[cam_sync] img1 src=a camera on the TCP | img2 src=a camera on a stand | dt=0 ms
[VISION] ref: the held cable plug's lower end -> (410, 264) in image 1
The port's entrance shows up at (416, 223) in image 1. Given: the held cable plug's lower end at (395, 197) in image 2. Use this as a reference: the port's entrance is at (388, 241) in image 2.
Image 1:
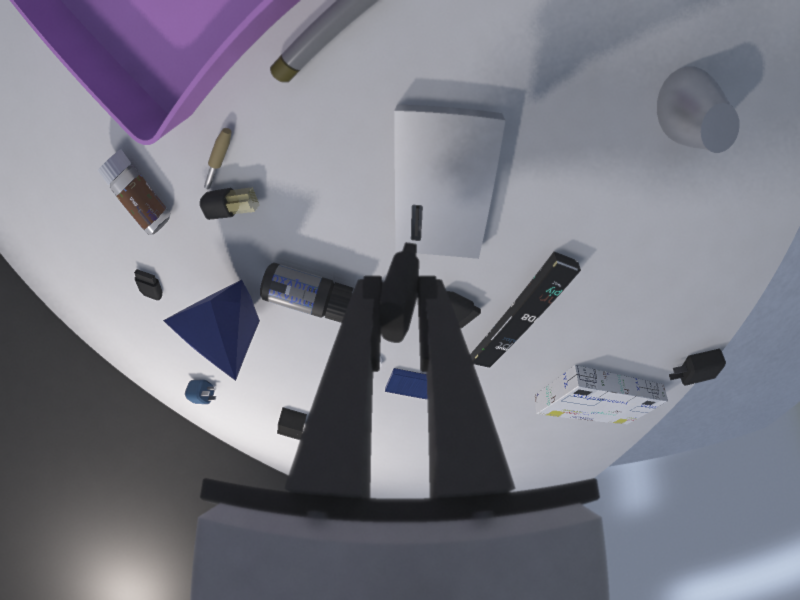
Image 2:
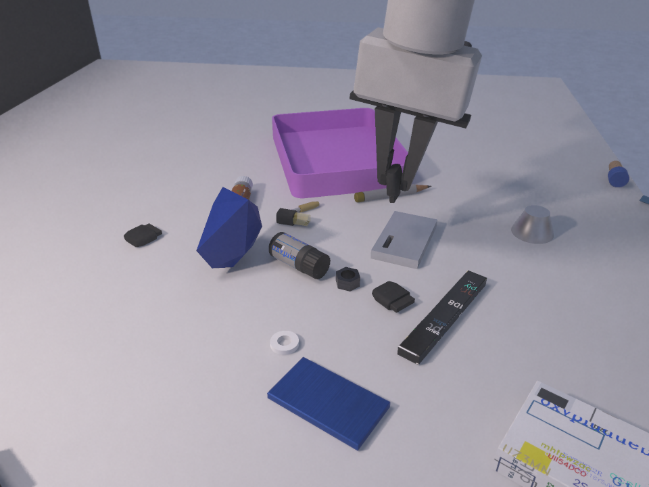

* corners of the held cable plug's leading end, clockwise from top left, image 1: (404, 241), (417, 243), (415, 284), (404, 282)
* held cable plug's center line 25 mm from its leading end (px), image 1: (394, 314)
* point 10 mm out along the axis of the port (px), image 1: (414, 236)
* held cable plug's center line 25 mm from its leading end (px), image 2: (394, 172)
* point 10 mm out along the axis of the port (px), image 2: (389, 232)
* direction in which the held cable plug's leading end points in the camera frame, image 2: [0.11, 0.85, 0.51]
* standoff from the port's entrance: 40.8 mm
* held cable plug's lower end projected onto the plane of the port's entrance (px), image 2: (392, 235)
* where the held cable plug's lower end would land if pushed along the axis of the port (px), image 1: (418, 204)

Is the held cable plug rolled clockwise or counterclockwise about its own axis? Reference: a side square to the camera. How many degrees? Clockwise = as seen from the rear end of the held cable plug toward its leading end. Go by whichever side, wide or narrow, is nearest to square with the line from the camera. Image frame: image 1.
counterclockwise, 11°

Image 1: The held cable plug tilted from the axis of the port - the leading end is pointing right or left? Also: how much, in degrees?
right, 7°

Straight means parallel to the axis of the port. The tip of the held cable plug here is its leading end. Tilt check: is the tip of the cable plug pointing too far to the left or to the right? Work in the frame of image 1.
right

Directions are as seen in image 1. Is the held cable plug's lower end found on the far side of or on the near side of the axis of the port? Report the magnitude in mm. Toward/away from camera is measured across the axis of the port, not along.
near side, 11.4 mm

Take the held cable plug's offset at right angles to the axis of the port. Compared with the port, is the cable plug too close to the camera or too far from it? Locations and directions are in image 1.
Too close

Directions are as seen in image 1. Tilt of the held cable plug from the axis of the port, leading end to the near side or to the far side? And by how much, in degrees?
0°

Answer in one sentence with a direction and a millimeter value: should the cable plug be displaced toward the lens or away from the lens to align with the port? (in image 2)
It should be displaced 11.0 mm toward the lens.

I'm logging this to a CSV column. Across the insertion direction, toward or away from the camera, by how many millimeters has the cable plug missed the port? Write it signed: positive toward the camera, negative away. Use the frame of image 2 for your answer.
-11.0
